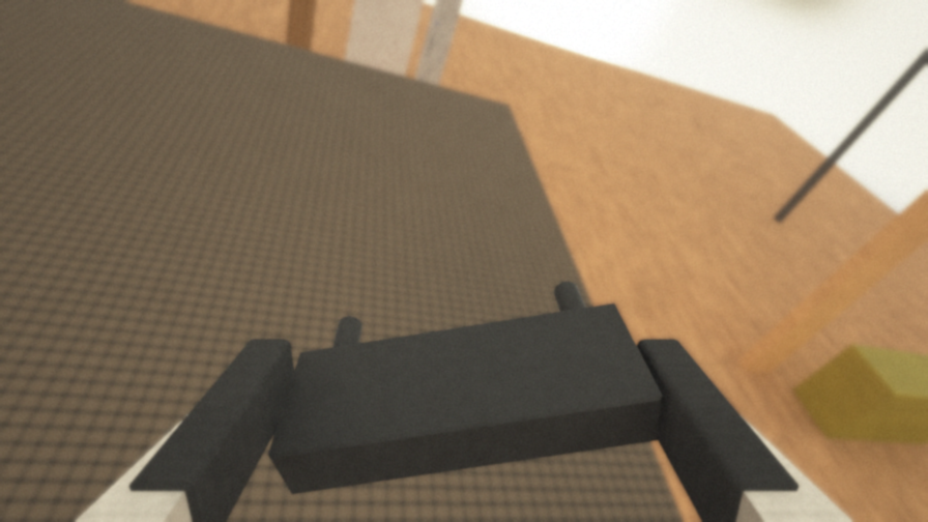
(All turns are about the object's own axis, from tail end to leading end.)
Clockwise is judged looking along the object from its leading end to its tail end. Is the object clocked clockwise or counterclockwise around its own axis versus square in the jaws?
clockwise

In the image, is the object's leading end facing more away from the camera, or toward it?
away

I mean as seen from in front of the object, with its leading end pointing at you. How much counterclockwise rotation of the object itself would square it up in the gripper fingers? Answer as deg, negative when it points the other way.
8.8

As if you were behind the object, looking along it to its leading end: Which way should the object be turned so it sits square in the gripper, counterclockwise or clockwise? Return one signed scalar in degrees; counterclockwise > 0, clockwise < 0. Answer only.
-8.8

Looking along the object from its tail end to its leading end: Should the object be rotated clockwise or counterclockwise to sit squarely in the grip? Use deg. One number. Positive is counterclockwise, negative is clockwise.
-8.8
